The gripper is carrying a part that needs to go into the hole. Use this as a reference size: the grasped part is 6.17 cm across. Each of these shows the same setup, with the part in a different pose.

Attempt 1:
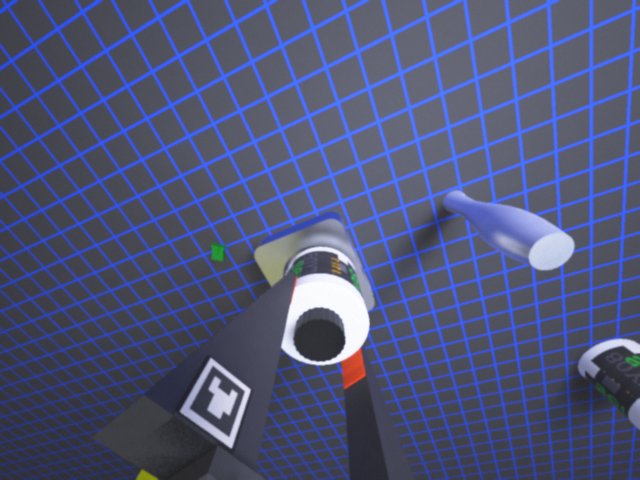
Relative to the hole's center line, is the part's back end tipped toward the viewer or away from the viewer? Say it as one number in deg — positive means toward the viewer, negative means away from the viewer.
5
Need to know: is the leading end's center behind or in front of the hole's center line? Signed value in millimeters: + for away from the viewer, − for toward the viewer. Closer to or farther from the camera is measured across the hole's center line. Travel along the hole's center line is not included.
-3
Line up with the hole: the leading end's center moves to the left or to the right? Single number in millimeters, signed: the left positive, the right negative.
3
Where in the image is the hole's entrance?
[317, 277]
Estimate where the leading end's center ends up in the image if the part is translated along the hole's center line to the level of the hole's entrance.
[321, 275]
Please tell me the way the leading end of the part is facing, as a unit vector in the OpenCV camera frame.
[0.02, -0.31, 0.95]

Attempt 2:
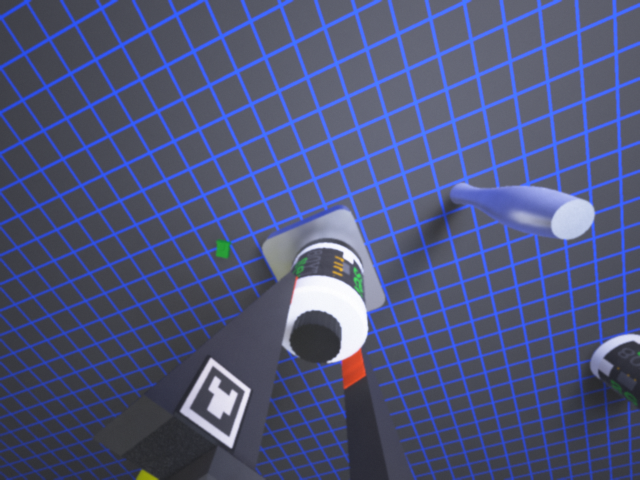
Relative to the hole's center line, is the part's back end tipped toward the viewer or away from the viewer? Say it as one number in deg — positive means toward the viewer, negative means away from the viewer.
-5
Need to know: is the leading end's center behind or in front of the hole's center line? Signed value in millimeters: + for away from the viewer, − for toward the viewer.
0
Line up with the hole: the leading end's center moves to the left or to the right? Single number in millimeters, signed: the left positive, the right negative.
0
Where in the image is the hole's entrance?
[327, 272]
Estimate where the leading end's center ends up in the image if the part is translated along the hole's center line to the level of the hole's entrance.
[327, 272]
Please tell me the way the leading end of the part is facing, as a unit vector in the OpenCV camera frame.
[0.12, -0.39, 0.91]

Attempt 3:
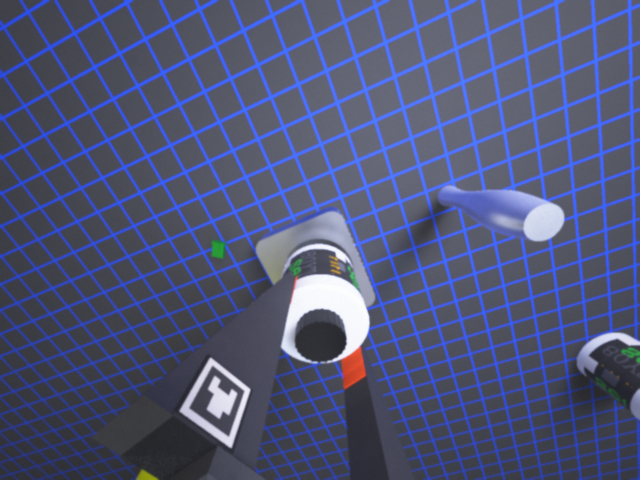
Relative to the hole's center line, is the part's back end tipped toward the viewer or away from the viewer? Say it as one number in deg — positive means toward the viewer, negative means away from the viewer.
-3
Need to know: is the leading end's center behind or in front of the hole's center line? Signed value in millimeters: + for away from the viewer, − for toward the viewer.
-1
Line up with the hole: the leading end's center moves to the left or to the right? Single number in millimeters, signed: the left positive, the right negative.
0
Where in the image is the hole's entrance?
[318, 271]
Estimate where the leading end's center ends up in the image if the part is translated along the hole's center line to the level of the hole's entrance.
[318, 270]
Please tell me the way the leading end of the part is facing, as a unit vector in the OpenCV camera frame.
[-0.03, -0.36, 0.93]

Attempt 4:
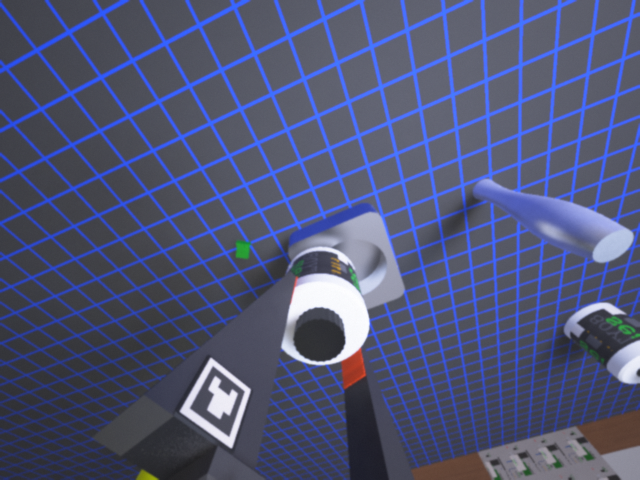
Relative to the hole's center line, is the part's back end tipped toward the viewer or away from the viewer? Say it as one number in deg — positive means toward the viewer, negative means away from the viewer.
12
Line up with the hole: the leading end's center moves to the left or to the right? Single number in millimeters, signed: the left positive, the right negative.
-29
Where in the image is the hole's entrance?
[352, 270]
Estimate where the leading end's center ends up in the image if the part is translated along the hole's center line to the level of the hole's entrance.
[320, 274]
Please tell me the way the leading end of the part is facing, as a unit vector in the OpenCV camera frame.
[0.02, -0.31, 0.95]

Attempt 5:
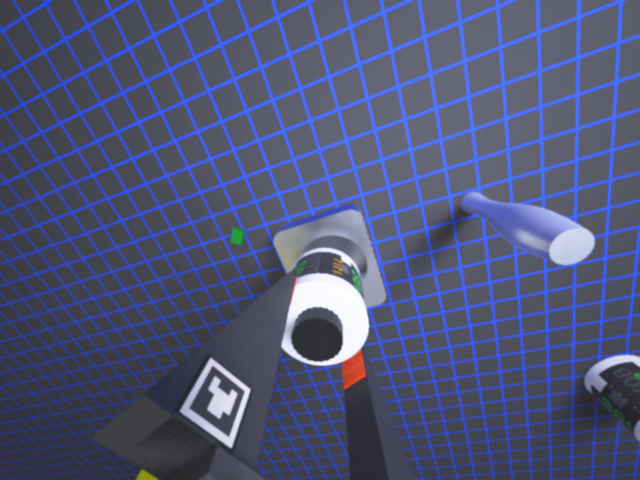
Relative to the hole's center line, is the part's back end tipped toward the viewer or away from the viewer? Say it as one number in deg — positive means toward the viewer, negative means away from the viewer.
4
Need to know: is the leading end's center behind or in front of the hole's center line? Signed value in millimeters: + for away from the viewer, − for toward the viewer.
5
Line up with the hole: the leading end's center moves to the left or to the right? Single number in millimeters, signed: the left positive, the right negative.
-6
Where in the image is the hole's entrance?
[332, 267]
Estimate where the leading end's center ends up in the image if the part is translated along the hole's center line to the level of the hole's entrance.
[326, 271]
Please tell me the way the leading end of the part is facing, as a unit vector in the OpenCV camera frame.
[0.08, -0.29, 0.95]

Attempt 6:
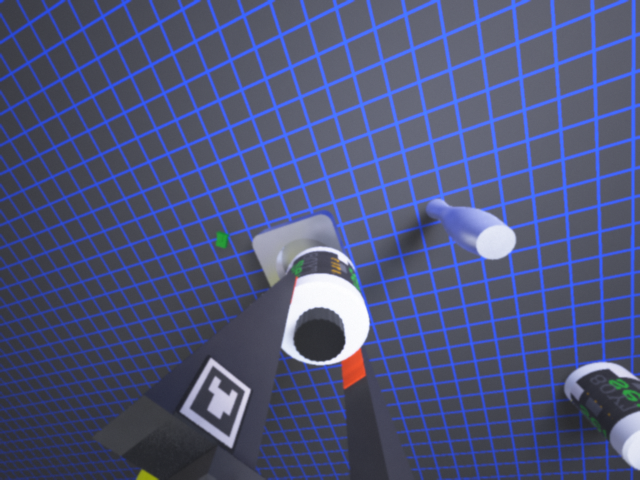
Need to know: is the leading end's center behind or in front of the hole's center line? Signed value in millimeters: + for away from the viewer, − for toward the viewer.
-9
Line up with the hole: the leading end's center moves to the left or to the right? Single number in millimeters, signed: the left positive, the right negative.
16
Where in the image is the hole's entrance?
[307, 268]
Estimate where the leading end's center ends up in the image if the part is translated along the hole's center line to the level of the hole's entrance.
[324, 266]
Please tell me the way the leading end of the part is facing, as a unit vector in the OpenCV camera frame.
[0.02, -0.31, 0.95]

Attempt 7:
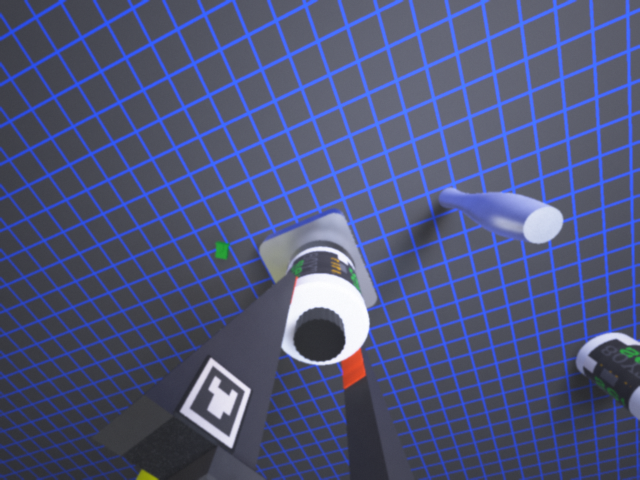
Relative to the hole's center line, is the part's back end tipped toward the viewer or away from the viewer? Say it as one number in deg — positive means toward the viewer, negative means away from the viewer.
0
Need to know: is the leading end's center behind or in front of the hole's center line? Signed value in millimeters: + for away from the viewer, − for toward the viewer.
0
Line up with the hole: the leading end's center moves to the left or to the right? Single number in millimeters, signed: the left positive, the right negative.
0
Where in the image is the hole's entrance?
[321, 272]
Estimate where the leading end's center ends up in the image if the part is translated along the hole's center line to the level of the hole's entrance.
[321, 272]
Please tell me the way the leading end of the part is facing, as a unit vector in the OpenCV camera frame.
[0.02, -0.31, 0.95]

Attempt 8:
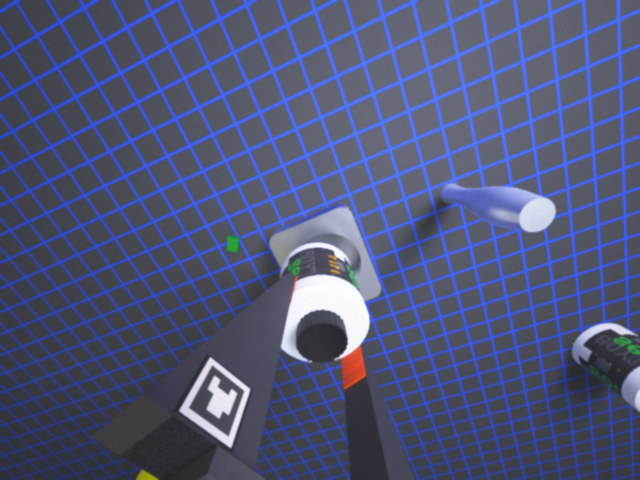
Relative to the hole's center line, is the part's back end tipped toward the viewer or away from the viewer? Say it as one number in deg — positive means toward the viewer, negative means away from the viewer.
-5
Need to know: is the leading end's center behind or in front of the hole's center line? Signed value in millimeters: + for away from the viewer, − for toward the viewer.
-2
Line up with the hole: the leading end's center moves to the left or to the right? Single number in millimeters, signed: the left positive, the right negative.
-11
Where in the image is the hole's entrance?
[328, 264]
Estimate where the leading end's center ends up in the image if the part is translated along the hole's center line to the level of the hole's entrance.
[317, 262]
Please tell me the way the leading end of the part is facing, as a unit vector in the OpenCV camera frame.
[-0.06, -0.39, 0.92]
